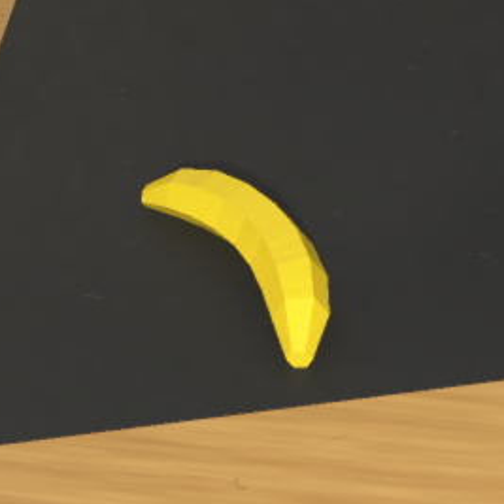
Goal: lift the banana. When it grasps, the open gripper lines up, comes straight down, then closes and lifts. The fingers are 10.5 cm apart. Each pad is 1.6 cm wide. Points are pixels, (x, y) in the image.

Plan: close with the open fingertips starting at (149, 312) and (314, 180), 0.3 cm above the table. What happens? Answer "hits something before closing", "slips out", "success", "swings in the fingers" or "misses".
success
